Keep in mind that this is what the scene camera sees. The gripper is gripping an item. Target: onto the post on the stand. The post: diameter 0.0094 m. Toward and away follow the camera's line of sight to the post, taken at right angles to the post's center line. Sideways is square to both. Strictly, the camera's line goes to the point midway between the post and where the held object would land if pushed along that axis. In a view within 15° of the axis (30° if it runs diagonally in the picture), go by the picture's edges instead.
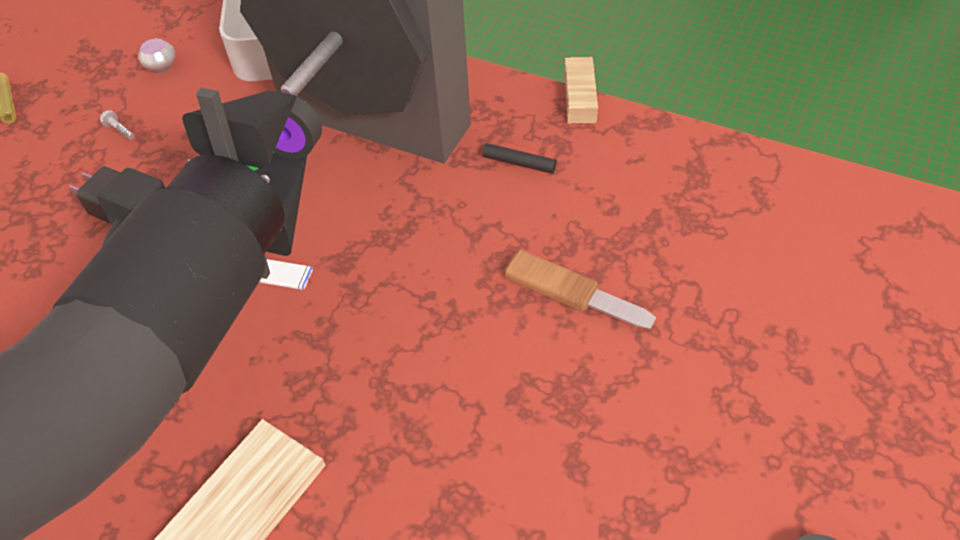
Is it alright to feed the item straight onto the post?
No. Swing the item's tail end 3 degrees left and 9 degrees farther from the camera, pivoting on its leading end. Shift the item 11.6 mm left. Then slide it straight on.
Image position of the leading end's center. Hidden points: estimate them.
(292, 119)
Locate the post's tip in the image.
(286, 93)
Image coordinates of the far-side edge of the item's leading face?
(278, 135)
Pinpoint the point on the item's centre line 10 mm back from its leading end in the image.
(285, 129)
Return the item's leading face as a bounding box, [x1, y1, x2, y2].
[263, 91, 322, 144]
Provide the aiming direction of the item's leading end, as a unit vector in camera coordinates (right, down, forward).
[0.30, -0.71, 0.64]
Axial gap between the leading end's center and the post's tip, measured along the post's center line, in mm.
10.3 mm
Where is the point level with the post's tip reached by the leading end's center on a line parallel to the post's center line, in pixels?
(302, 107)
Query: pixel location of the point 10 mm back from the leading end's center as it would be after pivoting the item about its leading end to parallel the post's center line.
(283, 130)
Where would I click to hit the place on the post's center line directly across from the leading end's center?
(277, 104)
